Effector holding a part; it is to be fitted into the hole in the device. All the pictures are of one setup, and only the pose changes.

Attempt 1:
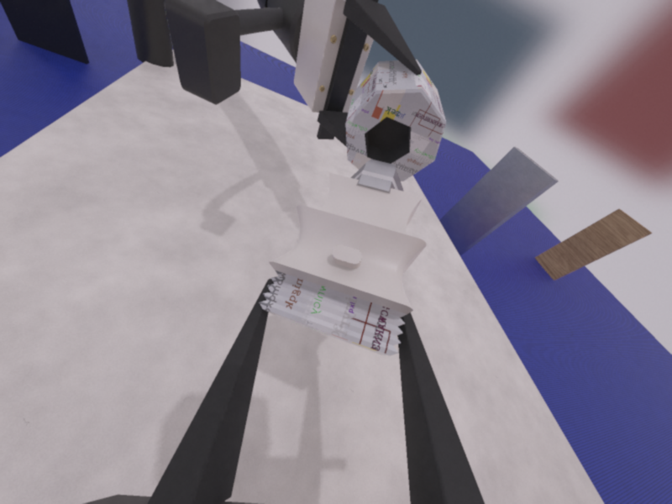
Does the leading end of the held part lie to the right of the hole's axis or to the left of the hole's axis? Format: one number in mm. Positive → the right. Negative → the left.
-4
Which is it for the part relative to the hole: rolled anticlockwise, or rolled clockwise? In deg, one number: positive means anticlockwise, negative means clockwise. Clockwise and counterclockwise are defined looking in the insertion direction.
16.2
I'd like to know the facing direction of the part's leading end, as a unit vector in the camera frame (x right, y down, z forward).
[0.33, -0.87, 0.38]

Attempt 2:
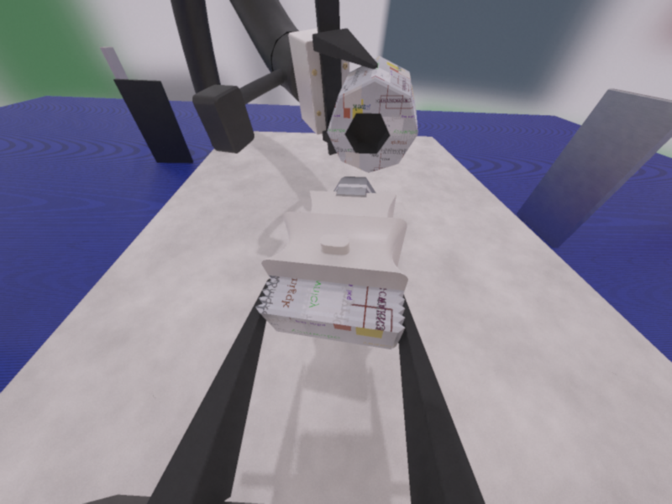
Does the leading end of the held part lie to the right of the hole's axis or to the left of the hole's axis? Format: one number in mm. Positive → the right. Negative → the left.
0
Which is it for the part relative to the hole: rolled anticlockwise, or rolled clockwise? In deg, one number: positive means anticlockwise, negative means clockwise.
1.7
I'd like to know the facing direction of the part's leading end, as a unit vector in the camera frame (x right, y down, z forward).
[0.17, -0.79, 0.59]

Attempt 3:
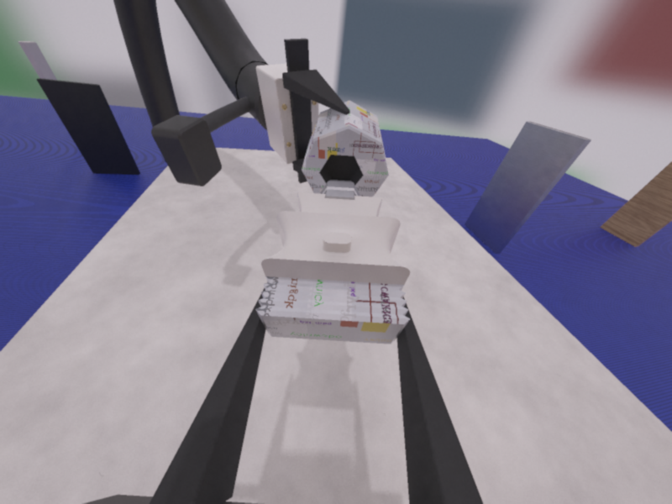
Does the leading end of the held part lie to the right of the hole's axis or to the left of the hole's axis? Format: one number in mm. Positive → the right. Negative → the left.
0
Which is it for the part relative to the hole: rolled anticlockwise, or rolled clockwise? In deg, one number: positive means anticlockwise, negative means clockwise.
0.0
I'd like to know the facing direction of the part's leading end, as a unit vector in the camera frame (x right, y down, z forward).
[0.05, -0.76, 0.64]
